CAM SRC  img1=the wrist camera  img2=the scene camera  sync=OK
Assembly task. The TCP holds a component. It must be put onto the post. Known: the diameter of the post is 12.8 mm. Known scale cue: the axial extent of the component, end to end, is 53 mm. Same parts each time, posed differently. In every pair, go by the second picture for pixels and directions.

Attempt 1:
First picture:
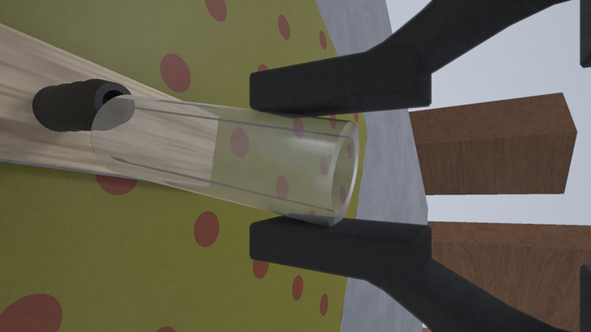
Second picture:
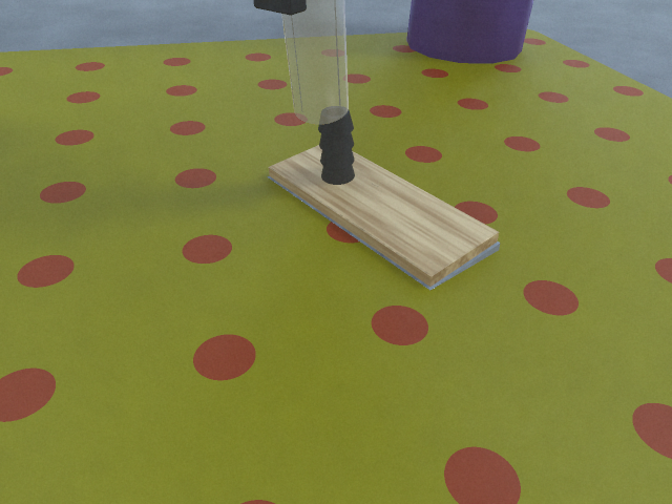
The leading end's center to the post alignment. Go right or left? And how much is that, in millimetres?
right, 4.7 mm
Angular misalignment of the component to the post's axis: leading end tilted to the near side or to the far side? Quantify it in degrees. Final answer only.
far side, 10 degrees
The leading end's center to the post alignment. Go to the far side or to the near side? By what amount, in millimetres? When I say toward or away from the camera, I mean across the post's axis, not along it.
far side, 5.8 mm
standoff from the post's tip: 4.4 mm

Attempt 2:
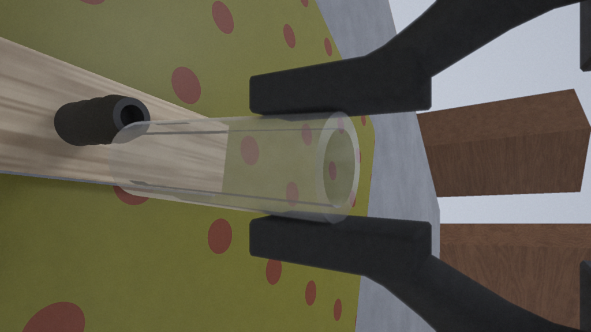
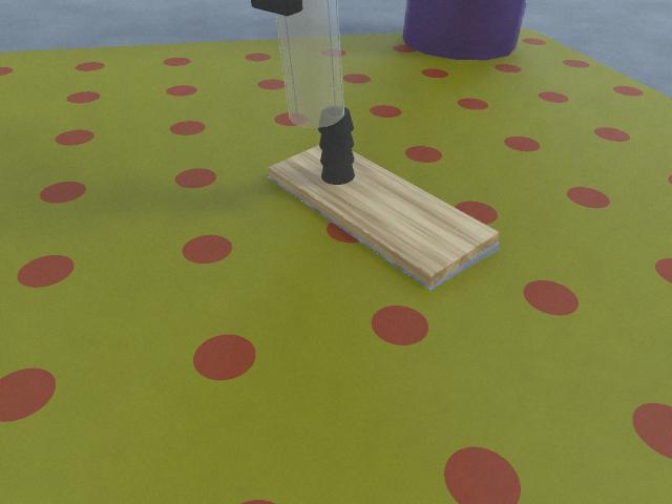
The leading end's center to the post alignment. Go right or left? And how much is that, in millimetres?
right, 6.4 mm
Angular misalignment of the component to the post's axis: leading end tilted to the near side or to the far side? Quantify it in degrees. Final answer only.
far side, 2 degrees
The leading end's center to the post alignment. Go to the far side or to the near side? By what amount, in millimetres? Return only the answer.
far side, 8.4 mm
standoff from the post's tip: 3.3 mm

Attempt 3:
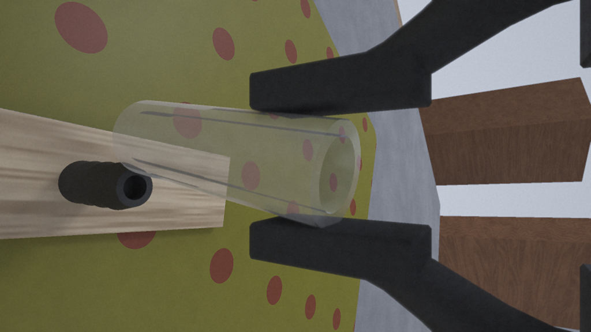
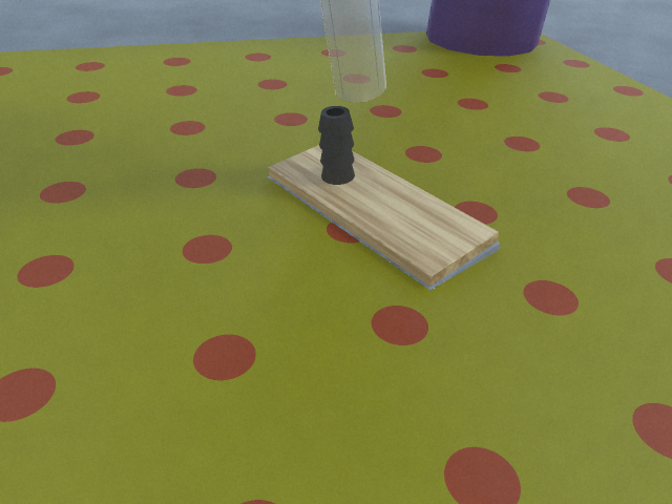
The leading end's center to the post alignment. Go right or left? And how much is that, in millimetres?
left, 9.3 mm
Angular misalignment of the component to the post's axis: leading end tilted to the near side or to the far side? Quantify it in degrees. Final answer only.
far side, 5 degrees
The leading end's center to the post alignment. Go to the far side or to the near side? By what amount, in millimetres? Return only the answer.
near side, 8.9 mm
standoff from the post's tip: 4.1 mm

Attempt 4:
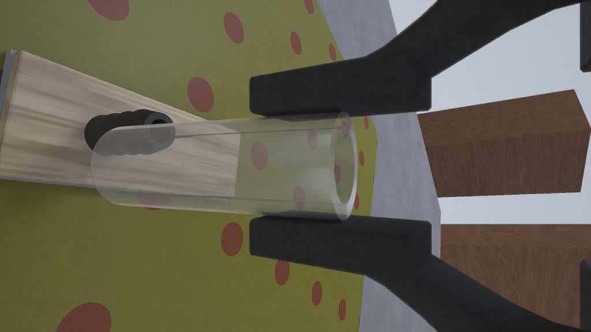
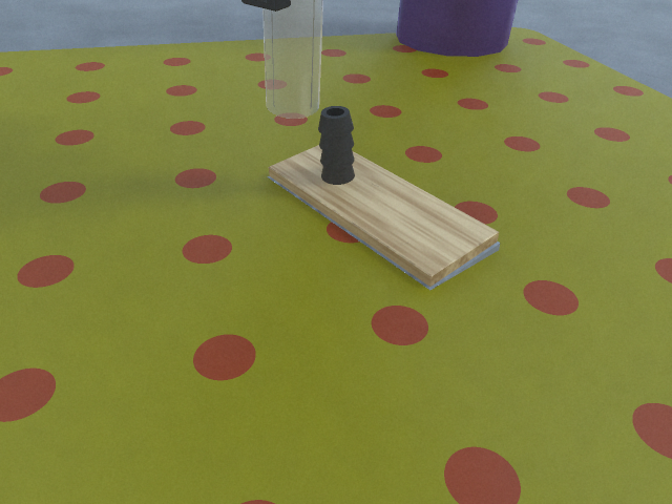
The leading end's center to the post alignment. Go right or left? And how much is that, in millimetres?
right, 14.7 mm
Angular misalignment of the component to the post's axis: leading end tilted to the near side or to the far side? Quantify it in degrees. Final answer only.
far side, 5 degrees
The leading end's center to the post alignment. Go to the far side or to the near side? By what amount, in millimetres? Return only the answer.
near side, 1.1 mm
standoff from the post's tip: 3.1 mm

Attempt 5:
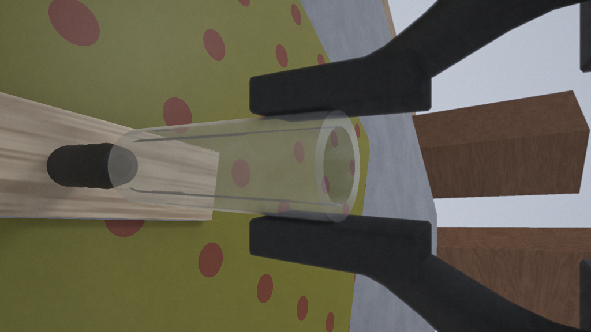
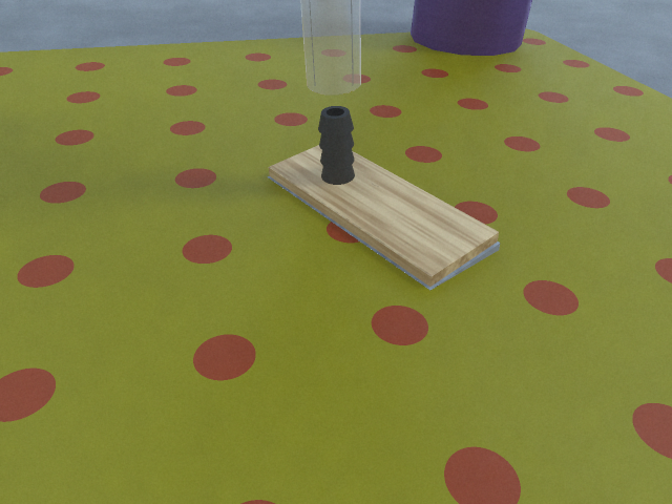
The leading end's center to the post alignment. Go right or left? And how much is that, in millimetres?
0.0 mm
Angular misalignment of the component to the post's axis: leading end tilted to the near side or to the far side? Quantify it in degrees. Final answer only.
0 degrees
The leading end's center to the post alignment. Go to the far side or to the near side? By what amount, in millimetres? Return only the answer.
0.0 mm
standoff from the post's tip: 10.3 mm

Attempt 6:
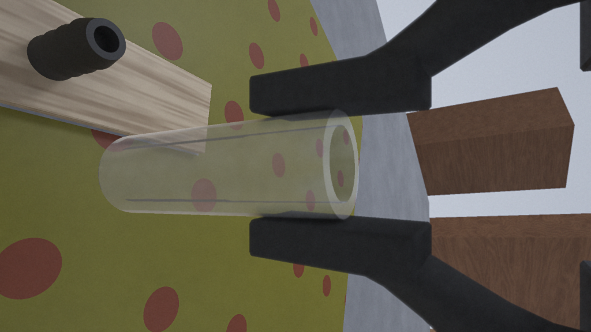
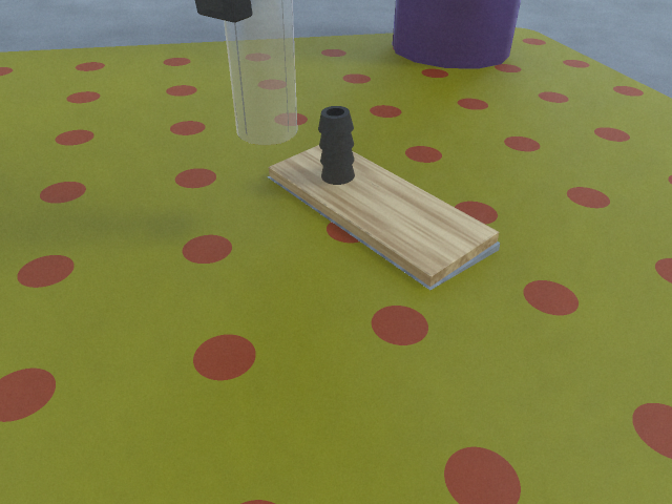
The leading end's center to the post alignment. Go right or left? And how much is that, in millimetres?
right, 22.7 mm
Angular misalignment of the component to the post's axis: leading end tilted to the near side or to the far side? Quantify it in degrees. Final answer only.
far side, 1 degree
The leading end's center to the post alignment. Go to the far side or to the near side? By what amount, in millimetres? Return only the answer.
far side, 25.0 mm
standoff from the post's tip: 7.4 mm
